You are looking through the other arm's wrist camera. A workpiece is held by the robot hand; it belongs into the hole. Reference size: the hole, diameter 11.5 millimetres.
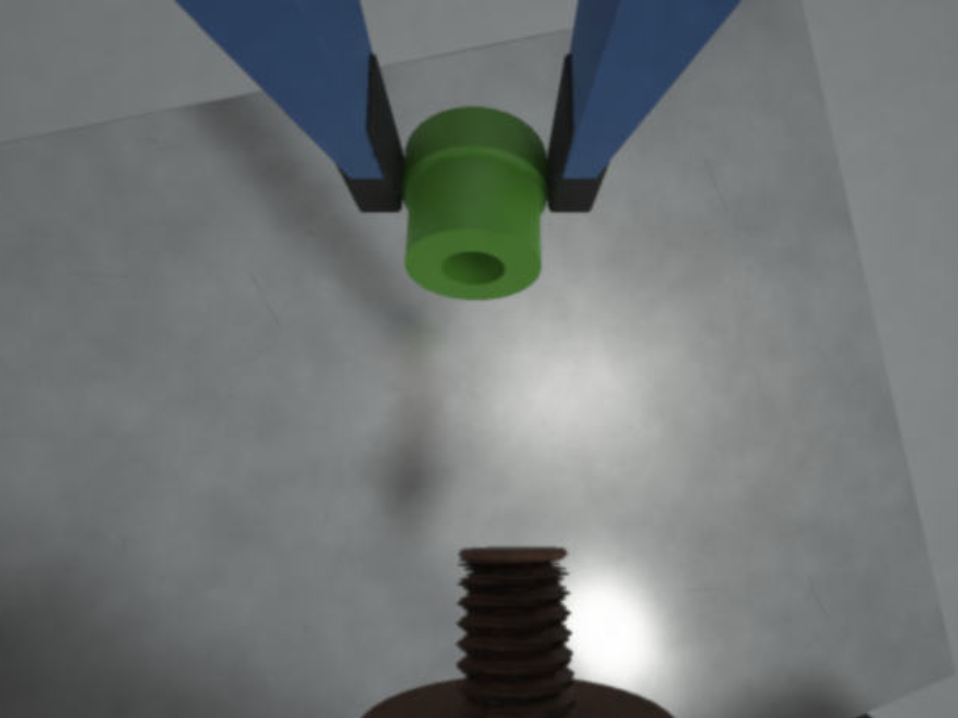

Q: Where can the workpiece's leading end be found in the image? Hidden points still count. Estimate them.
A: (512, 548)

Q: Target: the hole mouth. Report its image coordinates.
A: (473, 269)

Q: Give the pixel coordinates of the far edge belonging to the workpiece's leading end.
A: (509, 546)

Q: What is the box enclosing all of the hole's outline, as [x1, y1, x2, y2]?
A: [441, 251, 505, 284]

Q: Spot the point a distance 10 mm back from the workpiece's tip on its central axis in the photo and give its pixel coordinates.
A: (515, 675)

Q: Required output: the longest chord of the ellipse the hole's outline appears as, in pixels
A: 64 px

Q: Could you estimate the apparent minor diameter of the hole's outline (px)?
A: 33 px

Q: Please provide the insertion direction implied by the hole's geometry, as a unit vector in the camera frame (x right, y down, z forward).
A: [0.01, -0.95, 0.32]

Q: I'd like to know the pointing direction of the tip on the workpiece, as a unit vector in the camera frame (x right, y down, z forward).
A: [-0.01, -0.96, 0.28]

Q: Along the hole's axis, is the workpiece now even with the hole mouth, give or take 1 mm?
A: No

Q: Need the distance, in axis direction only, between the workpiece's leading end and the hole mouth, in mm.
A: 47.8 mm

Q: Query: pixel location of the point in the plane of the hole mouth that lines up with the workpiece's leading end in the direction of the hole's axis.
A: (511, 123)

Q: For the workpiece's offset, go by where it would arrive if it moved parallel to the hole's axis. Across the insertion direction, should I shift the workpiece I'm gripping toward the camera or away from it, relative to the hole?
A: I should shift it away from the camera.

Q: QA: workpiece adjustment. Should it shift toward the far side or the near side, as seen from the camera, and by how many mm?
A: Far side, 33.5 mm

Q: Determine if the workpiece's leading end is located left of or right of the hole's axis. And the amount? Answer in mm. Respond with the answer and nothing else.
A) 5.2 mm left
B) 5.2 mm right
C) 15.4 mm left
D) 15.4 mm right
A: B
